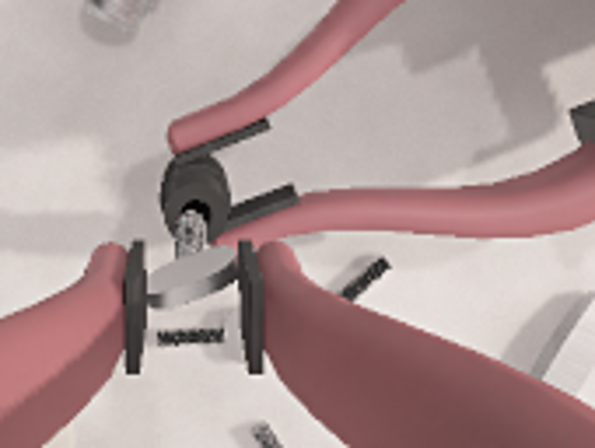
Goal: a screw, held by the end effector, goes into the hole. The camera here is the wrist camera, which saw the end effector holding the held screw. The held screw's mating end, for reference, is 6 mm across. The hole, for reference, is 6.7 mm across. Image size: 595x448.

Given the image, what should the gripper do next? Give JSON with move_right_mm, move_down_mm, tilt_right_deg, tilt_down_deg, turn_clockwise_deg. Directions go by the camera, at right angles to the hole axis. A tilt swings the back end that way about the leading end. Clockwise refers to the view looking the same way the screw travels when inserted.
{"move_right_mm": 1.2, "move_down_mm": -0.1, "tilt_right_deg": 0, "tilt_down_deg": -7, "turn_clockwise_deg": 0}
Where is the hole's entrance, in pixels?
[195, 215]
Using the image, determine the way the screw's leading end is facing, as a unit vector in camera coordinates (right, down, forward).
[0.09, -0.28, 0.96]
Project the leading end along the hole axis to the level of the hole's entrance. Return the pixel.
[190, 215]
